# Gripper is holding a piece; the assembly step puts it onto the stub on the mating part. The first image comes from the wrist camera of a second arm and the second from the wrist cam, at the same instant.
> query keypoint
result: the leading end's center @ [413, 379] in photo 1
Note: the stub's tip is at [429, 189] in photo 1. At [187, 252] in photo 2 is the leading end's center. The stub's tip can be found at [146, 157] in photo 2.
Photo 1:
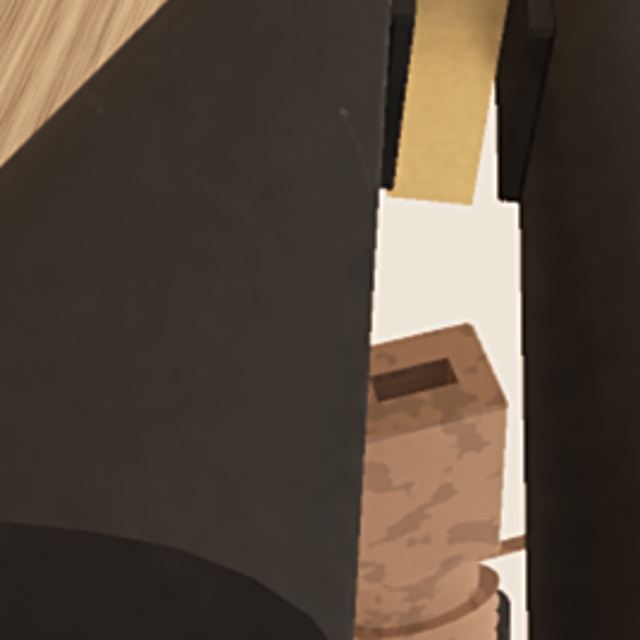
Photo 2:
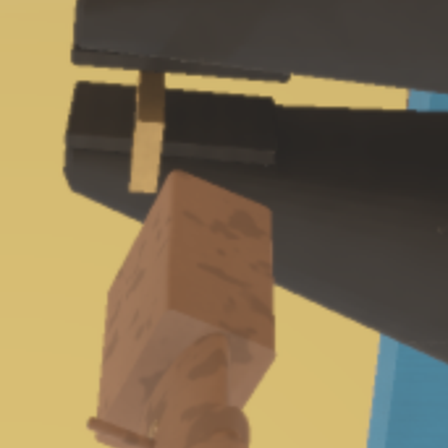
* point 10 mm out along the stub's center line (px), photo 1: [416, 273]
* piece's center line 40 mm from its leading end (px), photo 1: [413, 631]
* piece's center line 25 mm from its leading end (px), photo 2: [182, 422]
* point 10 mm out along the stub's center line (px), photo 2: [143, 200]
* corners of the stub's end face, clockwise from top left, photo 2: [136, 121], [163, 123], [155, 193], [129, 190]
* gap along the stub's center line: 18.7 mm
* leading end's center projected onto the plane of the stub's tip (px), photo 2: [188, 167]
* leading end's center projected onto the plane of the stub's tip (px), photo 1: [436, 228]

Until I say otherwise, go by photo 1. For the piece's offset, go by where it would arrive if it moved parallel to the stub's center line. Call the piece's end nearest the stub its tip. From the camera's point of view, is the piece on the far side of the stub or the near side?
The near side

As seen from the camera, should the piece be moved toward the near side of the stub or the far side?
far

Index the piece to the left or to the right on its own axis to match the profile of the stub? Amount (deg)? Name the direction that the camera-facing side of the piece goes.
left, 19°

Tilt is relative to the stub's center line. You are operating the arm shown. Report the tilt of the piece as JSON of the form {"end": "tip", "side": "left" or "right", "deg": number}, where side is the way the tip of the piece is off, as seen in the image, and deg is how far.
{"end": "tip", "side": "left", "deg": 6}

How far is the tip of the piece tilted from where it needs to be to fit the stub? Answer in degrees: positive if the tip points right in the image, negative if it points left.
-6°
